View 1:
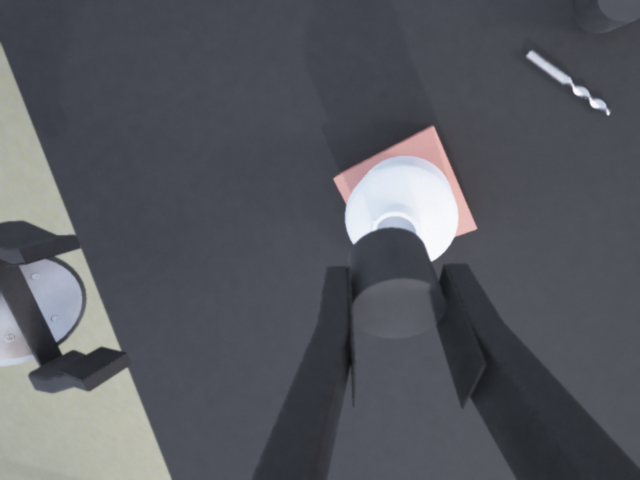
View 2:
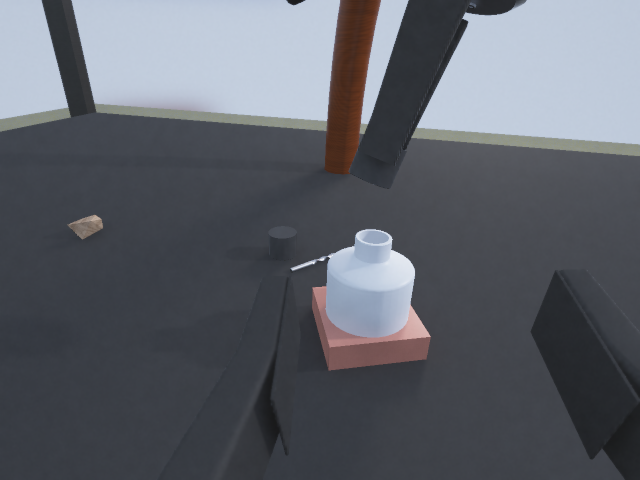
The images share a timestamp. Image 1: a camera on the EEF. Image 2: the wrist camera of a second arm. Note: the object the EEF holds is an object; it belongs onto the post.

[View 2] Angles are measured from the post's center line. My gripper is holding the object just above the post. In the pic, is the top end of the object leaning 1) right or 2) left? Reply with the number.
1
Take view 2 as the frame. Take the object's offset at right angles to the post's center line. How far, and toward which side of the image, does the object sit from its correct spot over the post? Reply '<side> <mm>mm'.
left 6mm
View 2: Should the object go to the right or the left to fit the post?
It should go to the right.
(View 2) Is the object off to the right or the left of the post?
It's off to the left.
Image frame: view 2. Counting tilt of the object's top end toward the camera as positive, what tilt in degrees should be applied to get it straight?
12°
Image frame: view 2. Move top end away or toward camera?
toward
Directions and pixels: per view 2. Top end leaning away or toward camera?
away
